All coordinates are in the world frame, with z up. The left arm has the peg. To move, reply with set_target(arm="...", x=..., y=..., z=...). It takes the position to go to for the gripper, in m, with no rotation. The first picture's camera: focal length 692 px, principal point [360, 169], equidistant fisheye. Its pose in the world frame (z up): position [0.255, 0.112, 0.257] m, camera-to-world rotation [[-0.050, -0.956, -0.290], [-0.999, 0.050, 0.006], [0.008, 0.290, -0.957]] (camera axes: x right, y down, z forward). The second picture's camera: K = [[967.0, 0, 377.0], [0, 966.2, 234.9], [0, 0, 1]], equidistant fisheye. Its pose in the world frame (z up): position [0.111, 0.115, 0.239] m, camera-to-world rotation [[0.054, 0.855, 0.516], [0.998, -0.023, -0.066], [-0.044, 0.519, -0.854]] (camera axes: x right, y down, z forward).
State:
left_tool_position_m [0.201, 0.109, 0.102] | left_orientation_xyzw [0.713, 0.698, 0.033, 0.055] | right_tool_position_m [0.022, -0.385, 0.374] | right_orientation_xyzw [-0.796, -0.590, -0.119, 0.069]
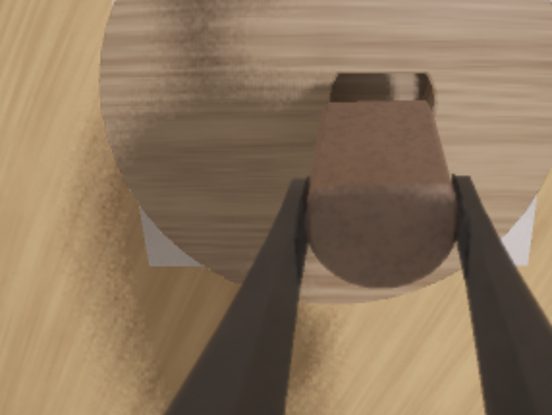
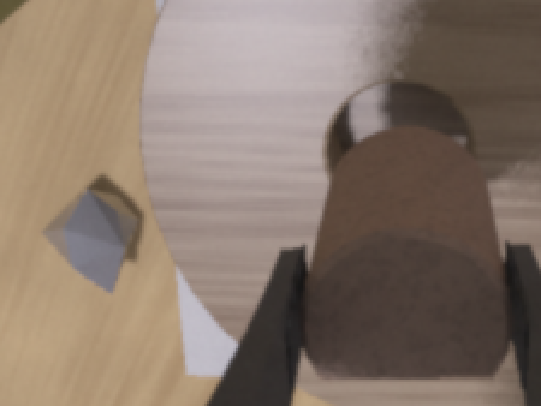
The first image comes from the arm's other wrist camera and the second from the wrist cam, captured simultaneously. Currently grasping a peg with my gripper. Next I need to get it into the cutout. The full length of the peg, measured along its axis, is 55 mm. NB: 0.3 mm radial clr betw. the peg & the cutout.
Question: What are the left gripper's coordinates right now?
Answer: [0.201, 0.109, 0.102]
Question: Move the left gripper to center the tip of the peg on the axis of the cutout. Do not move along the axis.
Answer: set_target(arm="left", x=0.200, y=0.107, z=0.102)
